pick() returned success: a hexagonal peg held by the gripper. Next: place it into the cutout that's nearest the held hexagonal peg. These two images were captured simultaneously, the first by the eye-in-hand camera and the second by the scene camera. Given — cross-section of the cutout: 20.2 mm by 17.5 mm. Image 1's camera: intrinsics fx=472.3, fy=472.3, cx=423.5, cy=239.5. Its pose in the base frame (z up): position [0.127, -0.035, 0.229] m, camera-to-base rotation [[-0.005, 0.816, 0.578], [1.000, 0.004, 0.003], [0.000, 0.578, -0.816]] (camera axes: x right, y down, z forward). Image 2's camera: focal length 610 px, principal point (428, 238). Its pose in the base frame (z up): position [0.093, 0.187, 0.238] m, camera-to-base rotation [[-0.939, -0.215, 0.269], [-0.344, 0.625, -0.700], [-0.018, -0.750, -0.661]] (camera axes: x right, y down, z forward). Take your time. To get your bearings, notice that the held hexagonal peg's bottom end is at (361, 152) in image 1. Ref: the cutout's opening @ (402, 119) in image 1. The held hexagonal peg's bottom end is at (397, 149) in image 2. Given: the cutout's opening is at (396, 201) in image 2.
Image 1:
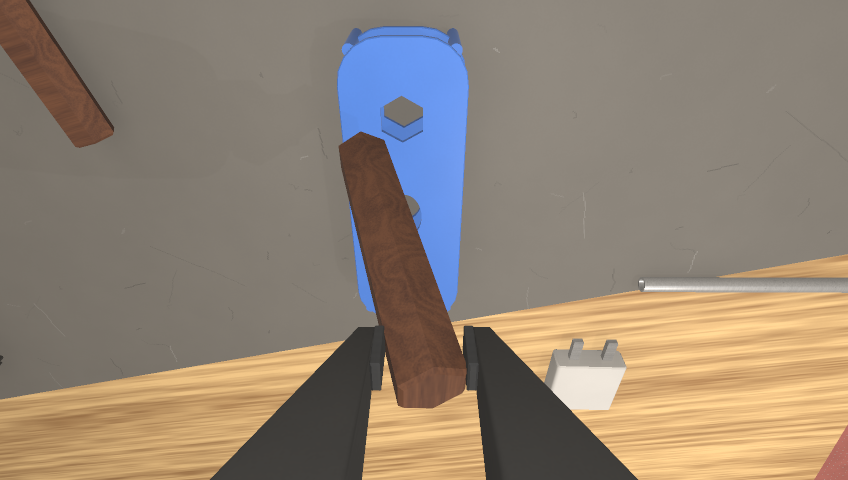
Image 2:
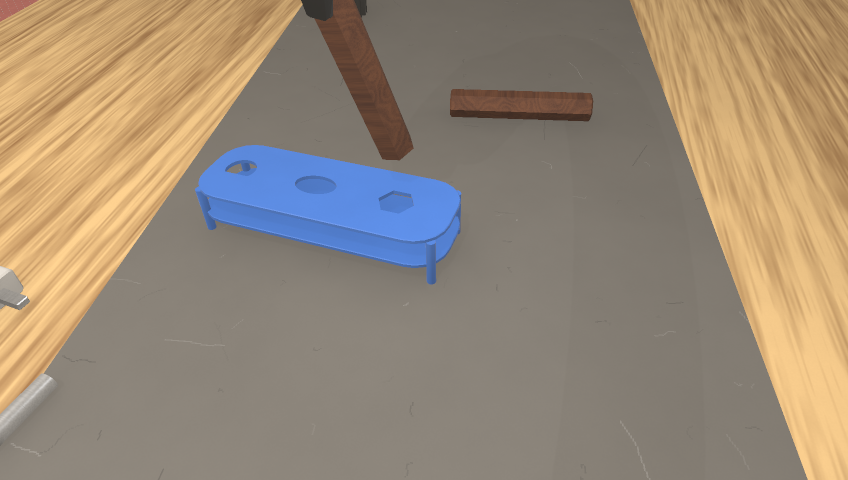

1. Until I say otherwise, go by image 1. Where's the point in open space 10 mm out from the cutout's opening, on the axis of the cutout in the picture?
(401, 129)

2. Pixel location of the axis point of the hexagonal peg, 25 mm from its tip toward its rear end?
(374, 193)

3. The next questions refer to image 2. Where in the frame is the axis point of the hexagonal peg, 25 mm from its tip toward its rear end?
(381, 113)

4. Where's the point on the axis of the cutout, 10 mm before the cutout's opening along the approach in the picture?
(395, 186)

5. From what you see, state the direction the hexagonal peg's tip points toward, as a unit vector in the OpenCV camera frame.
[0.27, 0.59, 0.76]

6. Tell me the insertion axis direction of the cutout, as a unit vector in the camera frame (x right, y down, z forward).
[0.02, 0.75, 0.66]

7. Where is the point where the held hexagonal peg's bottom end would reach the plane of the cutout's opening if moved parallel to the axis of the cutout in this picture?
(399, 184)

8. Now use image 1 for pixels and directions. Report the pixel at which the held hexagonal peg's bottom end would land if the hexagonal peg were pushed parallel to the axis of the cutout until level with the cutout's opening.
(367, 128)

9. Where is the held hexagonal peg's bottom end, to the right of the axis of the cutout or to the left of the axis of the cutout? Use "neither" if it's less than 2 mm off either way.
left

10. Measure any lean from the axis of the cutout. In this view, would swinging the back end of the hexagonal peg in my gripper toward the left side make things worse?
No

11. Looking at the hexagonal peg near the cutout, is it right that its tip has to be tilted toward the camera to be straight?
No

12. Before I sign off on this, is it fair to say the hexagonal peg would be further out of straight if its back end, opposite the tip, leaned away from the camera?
Yes

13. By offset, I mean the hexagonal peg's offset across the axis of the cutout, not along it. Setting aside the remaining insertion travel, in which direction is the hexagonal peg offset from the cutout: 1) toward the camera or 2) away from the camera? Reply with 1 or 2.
2
